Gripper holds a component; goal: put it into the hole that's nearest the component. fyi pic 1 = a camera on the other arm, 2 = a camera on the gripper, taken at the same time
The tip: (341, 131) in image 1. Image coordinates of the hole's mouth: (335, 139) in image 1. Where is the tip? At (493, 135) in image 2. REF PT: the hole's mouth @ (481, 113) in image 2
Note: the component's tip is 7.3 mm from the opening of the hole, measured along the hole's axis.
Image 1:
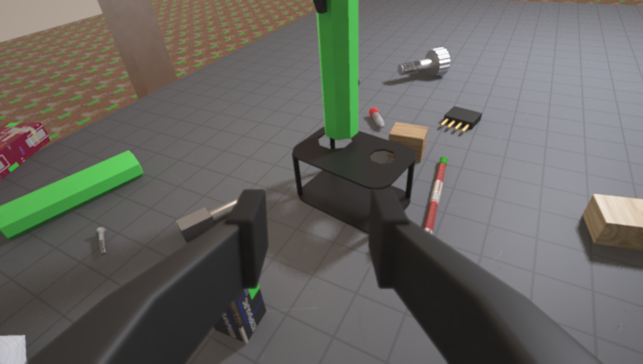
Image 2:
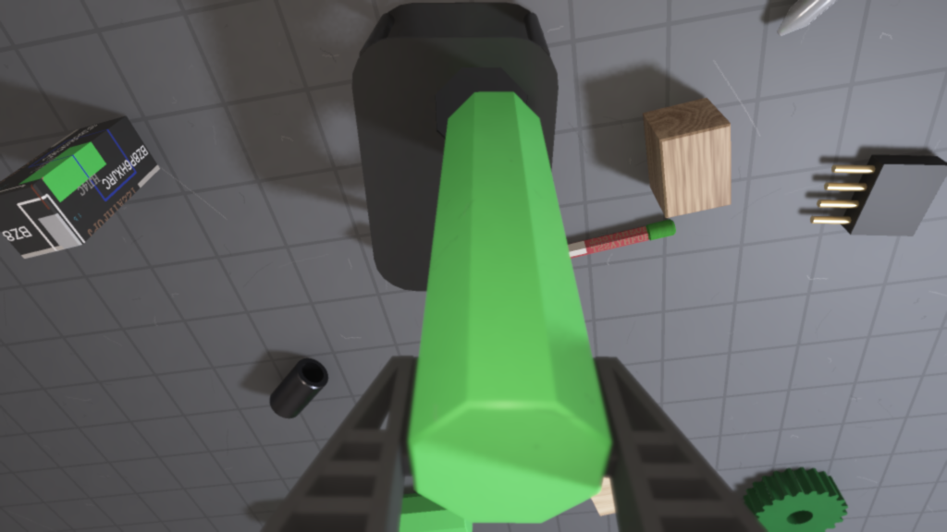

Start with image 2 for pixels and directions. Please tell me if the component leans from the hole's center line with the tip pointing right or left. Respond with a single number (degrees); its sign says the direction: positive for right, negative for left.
0.0
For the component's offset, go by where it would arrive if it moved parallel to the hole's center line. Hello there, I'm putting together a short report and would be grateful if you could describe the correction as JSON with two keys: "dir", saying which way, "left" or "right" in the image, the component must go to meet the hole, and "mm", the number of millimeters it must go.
{"dir": "left", "mm": 4}
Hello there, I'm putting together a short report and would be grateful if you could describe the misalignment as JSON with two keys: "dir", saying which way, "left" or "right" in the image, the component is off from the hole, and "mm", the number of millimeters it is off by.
{"dir": "right", "mm": 4}
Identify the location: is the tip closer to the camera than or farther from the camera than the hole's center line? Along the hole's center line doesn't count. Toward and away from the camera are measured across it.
farther
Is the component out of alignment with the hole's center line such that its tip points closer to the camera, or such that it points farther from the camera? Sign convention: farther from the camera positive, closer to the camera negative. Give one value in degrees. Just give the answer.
0.0
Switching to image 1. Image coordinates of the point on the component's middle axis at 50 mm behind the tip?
(339, 74)
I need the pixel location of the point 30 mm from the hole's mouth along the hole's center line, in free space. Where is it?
(333, 107)
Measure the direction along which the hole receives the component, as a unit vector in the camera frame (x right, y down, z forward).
[0.06, 0.78, 0.62]
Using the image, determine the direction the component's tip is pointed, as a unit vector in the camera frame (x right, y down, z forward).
[0.06, 0.78, 0.62]
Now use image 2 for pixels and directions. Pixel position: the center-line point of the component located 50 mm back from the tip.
(497, 221)
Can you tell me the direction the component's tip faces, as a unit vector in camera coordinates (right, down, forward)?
[0.02, -0.59, 0.81]
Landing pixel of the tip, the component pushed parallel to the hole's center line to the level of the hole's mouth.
(492, 126)
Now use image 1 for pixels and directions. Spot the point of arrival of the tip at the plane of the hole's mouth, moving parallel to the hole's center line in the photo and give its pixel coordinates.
(341, 138)
